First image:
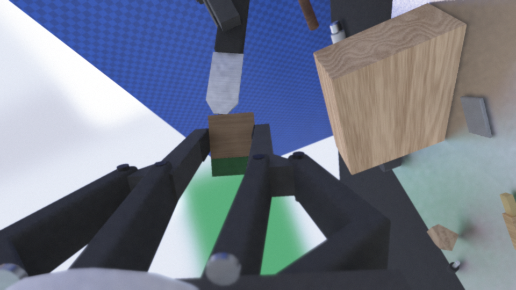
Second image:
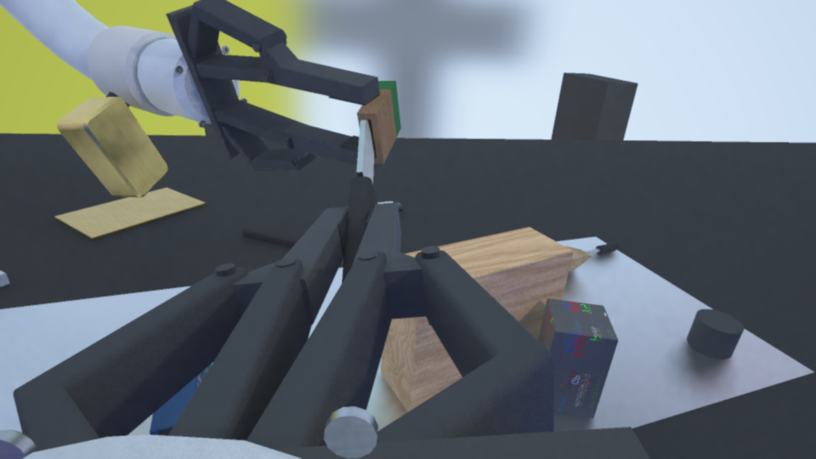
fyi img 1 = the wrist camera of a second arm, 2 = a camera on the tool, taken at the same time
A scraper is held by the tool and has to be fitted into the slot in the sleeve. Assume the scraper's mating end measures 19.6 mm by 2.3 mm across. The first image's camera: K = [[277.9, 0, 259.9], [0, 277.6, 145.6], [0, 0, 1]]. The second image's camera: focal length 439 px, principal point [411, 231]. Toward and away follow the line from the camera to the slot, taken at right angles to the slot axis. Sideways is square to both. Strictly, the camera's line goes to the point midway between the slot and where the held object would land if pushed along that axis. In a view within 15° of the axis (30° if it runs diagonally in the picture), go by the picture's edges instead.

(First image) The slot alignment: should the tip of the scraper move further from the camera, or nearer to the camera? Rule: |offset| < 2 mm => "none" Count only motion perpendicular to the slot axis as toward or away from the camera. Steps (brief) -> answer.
The first image: tip at [220, 114], slot at [231, 114]
The second image: tip at [368, 127], slot at [370, 139]
Let g be the gap along the axis, d the offset away from the first image's camera, and s the offset to the right in the first image
s ≈ -6.6 mm
In the first image it looks 0.8 mm out along the axis: 0.99 g - 0.13 d = 0.8
In the second image it looks -3.7 mm across the axis (right is positive): 0.72 d + 0.69 s = -3.7
Solving: g = 1.0 mm, d = 1.2 mm
So: none
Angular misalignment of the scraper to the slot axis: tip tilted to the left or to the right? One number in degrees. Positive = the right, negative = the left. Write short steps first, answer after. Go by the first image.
Tip at [220, 114]
50 mm back along its center line: [230, 41]
If it were straight, that would be at [214, 32]
The difference has a component of 15.0 px to the right
At about 1.61 px/mm, that's 15.0 / 1.61 = 9.3 mm
Its tail end leans asin(9.3 / 50) = 11° that way, so its tip points to the left
So: -11
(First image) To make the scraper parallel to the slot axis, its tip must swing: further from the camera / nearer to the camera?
further
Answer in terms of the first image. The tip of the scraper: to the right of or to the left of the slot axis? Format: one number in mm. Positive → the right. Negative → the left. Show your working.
Tip at [220, 114], slot at [231, 114]
Gap along the axis ≈ 0.9 mm
Pushed straight in, it lands at [220, 115]
Its miss has a component of 11.0 px to the left
Scale that way ≈ 1.67 px/mm
Offset = 11.0 / 1.67 = 6.6 mm
So: -6.6
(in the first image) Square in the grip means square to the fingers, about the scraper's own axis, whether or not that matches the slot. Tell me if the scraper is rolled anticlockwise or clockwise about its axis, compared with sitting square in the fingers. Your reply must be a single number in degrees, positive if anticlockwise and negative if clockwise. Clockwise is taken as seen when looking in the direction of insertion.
2
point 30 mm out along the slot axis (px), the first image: [227, 65]
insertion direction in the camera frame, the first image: [0.07, 1.00, -0.01]
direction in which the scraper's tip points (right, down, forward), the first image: [-0.09, 0.97, -0.24]
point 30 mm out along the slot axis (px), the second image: [350, 175]
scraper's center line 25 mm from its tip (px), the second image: [366, 163]
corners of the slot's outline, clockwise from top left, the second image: [363, 119], [371, 119], [377, 158], [370, 158]
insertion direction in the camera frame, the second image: [0.22, -0.66, 0.72]
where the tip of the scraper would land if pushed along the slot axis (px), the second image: [368, 126]
